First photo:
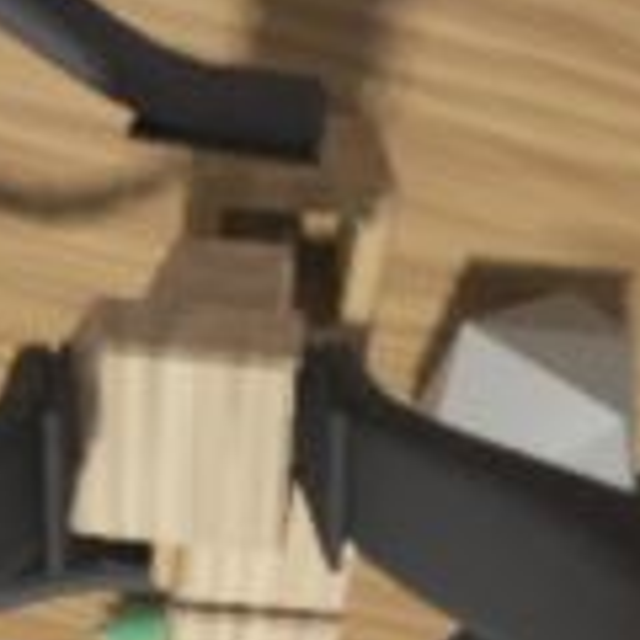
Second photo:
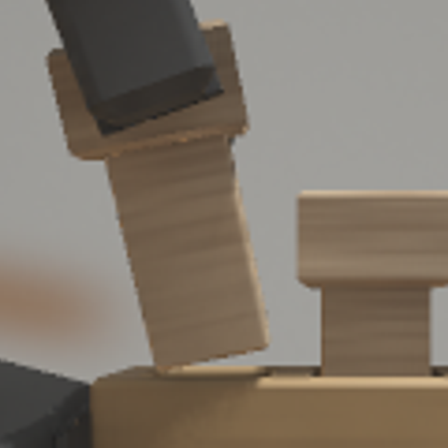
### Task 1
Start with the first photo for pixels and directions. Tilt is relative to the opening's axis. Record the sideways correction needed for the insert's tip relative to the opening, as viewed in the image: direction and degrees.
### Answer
Left, 8°
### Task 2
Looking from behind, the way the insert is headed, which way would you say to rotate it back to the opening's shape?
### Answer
Clockwise.
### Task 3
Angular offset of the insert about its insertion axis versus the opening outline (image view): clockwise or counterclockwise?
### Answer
counterclockwise
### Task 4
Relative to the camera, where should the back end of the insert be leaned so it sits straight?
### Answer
Away from the camera
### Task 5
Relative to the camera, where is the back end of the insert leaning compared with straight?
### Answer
Toward the camera
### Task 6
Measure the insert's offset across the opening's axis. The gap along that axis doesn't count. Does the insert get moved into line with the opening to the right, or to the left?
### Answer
right
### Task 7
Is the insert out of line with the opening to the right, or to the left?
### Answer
left
